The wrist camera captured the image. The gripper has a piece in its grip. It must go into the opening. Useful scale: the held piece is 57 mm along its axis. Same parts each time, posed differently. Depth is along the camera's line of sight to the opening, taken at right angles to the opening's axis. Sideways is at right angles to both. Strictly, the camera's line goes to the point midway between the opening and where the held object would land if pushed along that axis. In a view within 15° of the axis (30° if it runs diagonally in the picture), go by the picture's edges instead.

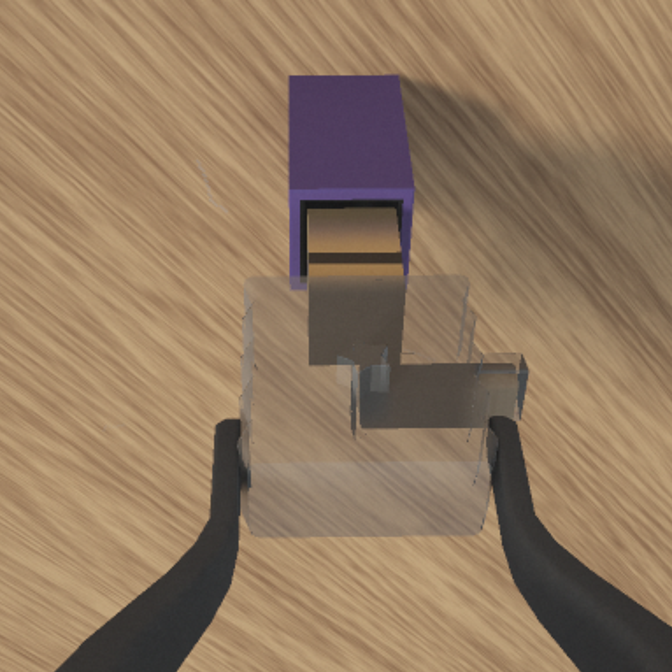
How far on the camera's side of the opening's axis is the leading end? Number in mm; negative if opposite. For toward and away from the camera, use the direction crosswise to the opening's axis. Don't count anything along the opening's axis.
0.0
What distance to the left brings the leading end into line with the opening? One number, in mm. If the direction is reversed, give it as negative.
0.0
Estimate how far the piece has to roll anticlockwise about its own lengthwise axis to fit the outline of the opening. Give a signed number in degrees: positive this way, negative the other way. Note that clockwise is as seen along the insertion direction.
0
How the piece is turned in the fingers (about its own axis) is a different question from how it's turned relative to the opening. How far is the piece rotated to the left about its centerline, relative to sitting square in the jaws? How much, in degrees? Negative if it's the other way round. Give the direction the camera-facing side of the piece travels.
0
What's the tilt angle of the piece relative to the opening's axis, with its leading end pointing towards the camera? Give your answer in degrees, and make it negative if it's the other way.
0
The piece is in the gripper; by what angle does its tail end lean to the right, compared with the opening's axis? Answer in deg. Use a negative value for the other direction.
0
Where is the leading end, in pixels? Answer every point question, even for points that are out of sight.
(350, 243)
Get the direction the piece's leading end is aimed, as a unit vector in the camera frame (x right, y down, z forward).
[-0.01, -0.71, 0.71]

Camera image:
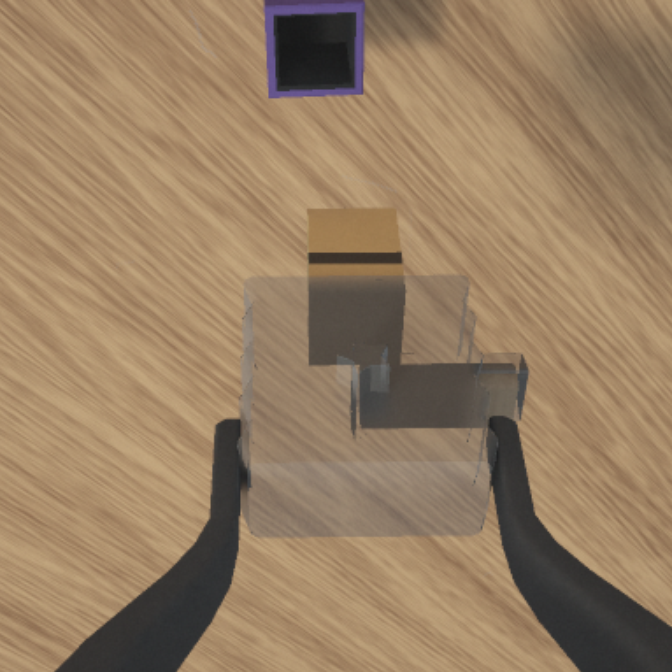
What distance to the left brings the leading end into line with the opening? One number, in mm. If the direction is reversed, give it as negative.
2.9
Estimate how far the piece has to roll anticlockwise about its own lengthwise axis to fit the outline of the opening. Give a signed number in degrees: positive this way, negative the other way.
1
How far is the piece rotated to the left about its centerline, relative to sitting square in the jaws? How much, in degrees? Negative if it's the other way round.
0
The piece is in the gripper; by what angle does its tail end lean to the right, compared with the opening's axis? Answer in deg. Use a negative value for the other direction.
-1
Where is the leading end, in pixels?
(350, 243)
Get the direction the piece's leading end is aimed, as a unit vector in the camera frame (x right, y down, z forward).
[-0.01, -0.71, 0.71]

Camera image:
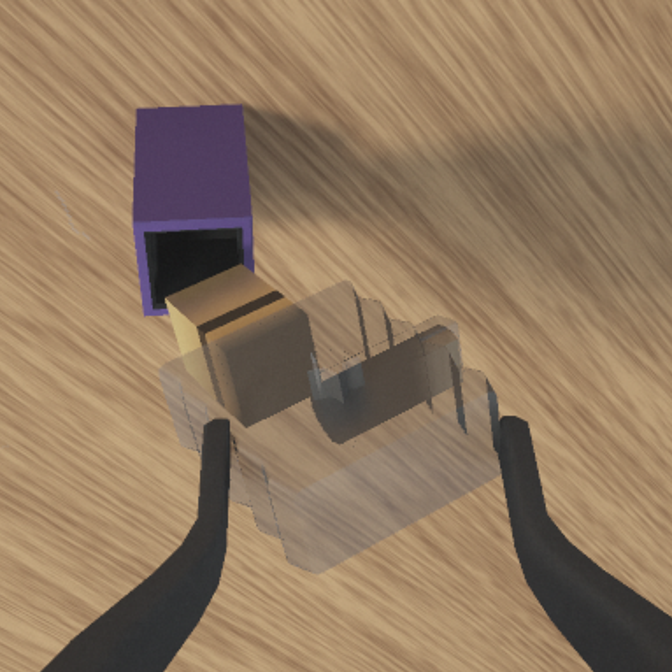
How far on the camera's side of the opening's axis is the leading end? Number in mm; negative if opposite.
-0.2
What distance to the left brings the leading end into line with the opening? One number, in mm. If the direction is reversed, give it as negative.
2.3
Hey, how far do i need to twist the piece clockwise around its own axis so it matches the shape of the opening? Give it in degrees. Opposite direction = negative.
8
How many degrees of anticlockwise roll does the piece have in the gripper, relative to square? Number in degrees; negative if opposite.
12
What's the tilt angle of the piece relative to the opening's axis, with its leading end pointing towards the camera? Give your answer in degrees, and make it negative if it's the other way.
-14
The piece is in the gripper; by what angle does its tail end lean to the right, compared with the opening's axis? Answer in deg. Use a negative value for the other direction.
25
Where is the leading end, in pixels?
(211, 316)
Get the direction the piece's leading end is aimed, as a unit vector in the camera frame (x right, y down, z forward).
[-0.49, -0.46, 0.74]

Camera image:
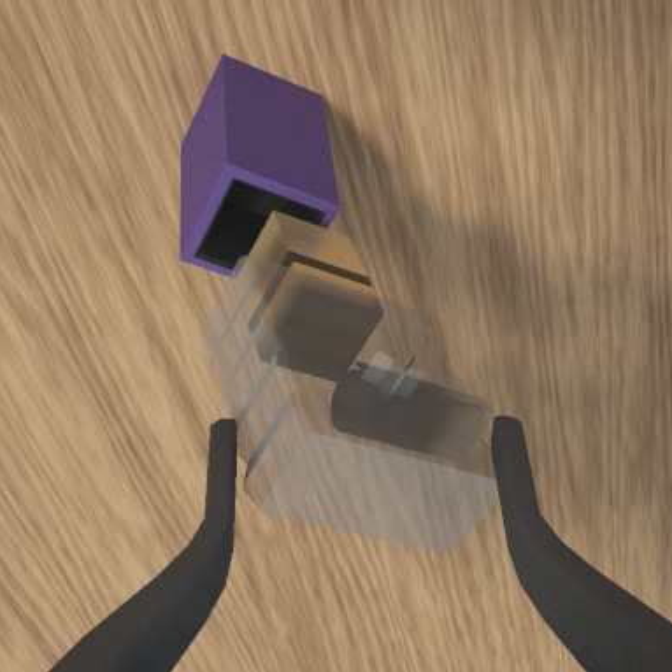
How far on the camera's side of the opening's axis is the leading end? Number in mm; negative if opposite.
-2.8
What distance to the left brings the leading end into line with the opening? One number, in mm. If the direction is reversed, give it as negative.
4.8
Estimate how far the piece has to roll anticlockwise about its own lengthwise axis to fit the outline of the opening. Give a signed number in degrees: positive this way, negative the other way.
2
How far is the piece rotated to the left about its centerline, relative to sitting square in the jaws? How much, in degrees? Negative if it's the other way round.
-28
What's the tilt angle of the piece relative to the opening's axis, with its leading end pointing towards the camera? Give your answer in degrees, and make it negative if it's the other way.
-1
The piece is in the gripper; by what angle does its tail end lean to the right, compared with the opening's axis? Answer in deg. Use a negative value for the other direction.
9
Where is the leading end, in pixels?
(290, 256)
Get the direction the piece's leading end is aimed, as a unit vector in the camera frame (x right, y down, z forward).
[-0.22, -0.66, 0.72]

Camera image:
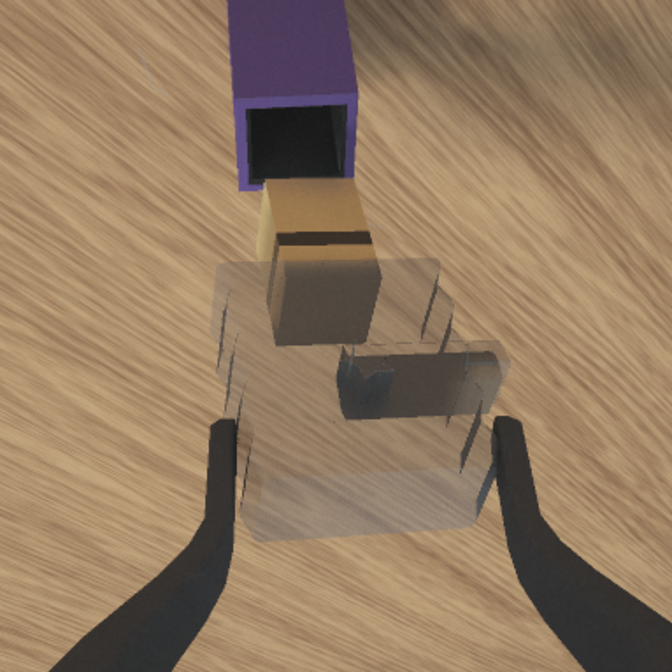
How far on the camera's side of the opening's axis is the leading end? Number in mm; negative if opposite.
-0.3
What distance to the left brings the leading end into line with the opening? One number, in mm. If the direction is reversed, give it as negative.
-0.1
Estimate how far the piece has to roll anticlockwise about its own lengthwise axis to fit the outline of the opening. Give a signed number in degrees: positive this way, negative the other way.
7
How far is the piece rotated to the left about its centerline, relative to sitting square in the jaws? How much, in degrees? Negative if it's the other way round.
-7
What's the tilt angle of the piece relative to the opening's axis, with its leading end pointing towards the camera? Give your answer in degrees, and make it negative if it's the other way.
-2
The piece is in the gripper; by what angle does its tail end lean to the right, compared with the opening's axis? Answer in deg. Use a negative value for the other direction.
5
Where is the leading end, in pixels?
(303, 211)
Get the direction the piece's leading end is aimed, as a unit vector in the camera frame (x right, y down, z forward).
[-0.16, -0.79, 0.59]

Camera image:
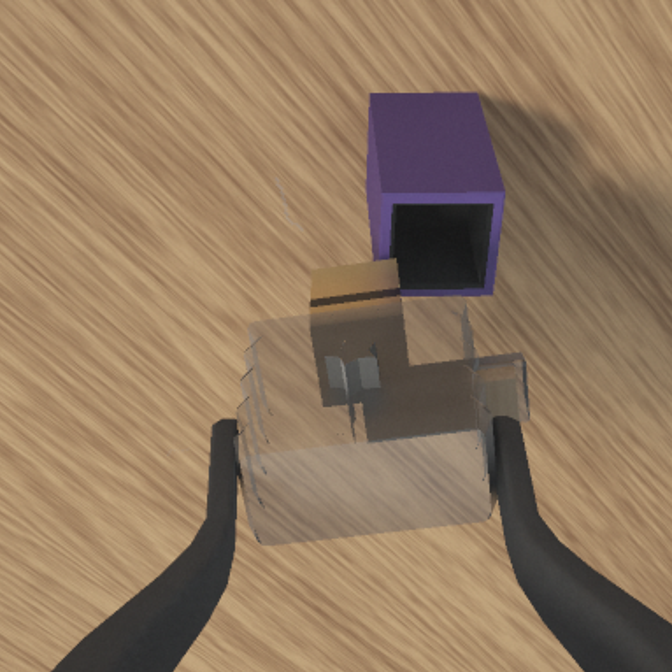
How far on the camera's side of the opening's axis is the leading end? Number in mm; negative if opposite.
-6.4
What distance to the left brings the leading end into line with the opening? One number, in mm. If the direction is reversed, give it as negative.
-14.3
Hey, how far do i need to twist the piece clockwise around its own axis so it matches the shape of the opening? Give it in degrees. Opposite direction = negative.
9
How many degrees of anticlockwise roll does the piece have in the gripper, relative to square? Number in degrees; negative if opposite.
9
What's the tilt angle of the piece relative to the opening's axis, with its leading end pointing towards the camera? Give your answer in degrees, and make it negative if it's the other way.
-10
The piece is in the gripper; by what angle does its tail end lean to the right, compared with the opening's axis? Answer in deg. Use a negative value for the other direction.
0
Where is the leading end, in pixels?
(359, 300)
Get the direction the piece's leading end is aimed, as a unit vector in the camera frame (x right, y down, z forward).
[0.02, -0.53, 0.85]

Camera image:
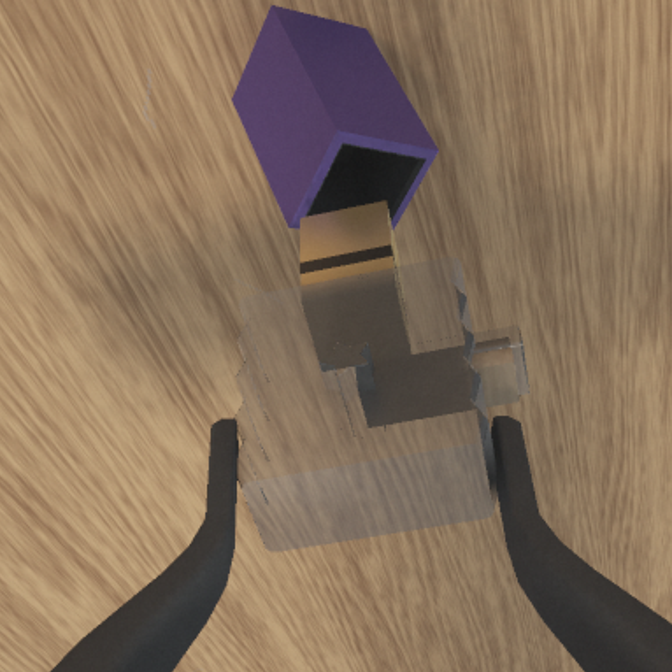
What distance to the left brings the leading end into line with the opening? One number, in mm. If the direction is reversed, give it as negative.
-5.7
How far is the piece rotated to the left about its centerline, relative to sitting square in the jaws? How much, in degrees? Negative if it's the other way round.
13
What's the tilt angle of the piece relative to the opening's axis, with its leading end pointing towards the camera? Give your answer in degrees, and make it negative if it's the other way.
-13
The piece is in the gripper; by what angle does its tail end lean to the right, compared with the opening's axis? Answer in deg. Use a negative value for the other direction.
-12
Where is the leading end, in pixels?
(351, 243)
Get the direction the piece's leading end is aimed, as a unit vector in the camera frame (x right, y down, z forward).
[-0.01, -0.71, 0.71]

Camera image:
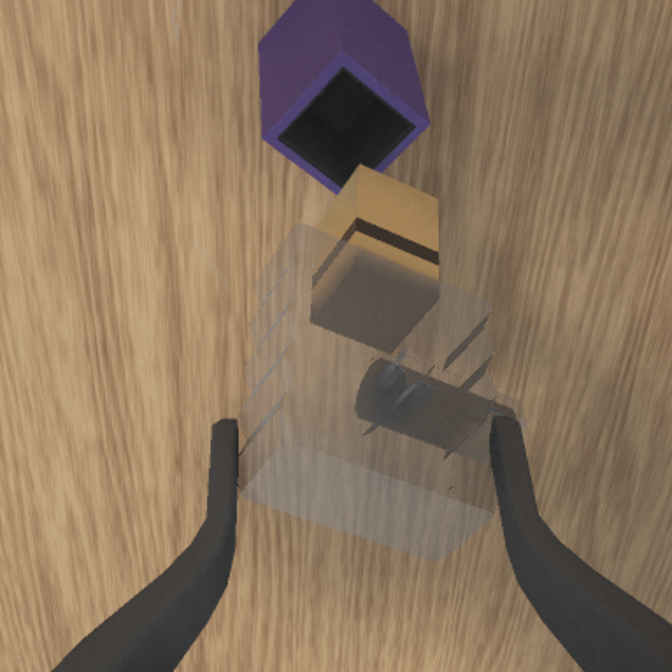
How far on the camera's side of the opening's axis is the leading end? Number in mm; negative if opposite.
-6.0
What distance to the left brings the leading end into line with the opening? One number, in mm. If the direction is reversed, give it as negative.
2.9
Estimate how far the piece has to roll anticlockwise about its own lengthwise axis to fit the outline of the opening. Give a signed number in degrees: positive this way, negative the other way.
-14
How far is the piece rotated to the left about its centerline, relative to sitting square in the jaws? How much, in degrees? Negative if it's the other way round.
-27
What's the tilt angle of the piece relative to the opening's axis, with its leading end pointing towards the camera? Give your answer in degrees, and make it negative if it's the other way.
9
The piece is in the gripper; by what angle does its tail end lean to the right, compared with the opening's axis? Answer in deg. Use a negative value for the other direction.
-8
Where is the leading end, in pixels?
(376, 209)
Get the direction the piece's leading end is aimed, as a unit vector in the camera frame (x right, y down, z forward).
[0.06, -0.80, 0.60]
